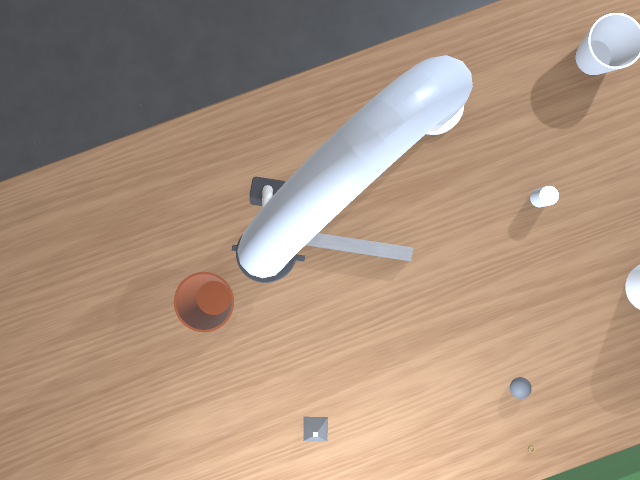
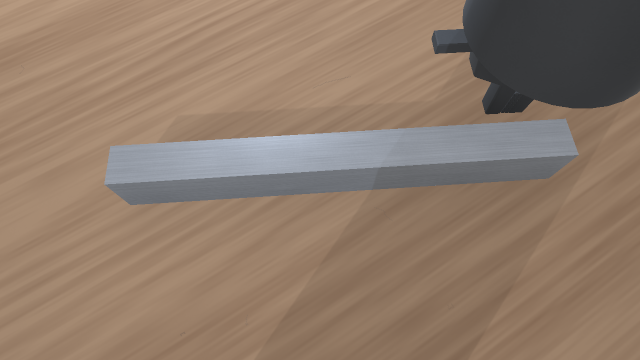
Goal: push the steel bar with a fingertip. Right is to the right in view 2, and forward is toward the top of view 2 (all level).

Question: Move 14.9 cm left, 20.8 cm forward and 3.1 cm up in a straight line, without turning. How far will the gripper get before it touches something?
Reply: All the way
